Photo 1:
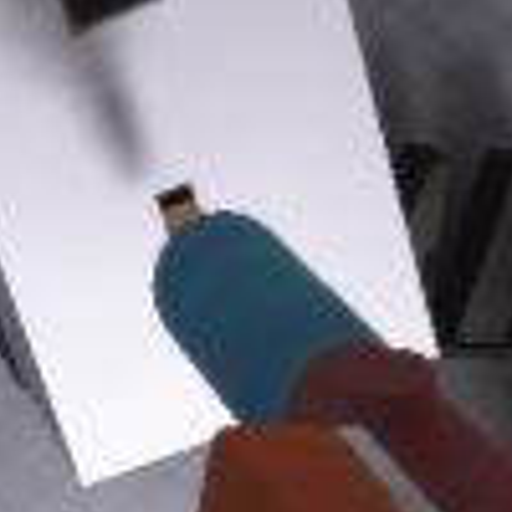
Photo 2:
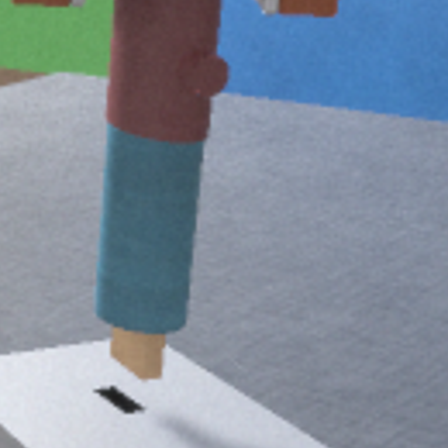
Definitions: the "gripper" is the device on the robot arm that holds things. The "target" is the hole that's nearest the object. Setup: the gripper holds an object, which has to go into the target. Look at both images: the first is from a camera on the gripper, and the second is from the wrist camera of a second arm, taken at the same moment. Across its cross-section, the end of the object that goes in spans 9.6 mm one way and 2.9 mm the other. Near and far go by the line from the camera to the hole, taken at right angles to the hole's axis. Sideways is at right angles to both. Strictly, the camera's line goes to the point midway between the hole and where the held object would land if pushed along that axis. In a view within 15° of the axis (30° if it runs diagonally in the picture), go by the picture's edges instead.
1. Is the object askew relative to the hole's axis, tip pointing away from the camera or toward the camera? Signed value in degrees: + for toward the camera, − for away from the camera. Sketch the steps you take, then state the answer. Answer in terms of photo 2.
If it were straight, the object would be seen about 70° from end-on
It's seen about 69° from end-on
Its back end leans 70 - 69 = 1° toward the camera, so its tip points away from the camera
=> -1
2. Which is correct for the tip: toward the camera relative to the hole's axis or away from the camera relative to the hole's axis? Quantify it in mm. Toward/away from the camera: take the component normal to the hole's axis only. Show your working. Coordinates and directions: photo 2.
Photo 2: tip at [135, 367], hole at [119, 399]
Photo 1: tip at [190, 249], hole at [186, 232]
Let g be the gap along the axis, d the offset away from photo 2's camera, and s the offset to the right in photo 2
s ≈ 2.0 mm
In photo 2 it looks 4.4 mm out along the axis: 0.93 g + 0.36 d = 4.4
In photo 1 it looks -0.8 mm across the axis (right is positive): -0.75 d - 0.66 s = -0.8
Solving: g = 5.0 mm, d = -0.7 mm
=> toward, 0.7 mm
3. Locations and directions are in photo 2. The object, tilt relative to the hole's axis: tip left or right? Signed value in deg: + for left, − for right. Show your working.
Tip at [135, 367]
30 mm back along its center line: [154, 147]
If it were straight, that would be at [144, 145]
The difference has a component of 10.4 px right
At about 7.91 px/mm, that's 10.4 / 7.91 = 1.3 mm
Its back end leans asin(1.3 / 30) = 2° that way, so its tip points left
=> 2
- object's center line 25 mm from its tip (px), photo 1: [316, 392]
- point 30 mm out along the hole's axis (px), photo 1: [351, 409]
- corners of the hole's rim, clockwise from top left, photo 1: [154, 195], [190, 181], [218, 269], [182, 283]
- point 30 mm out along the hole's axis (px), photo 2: [127, 183]
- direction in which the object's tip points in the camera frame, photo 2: [-0.03, 0.89, 0.45]
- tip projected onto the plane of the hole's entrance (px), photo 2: [134, 402]
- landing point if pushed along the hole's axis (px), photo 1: [167, 224]
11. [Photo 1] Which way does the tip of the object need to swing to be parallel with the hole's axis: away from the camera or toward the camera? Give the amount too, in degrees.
toward, 3°
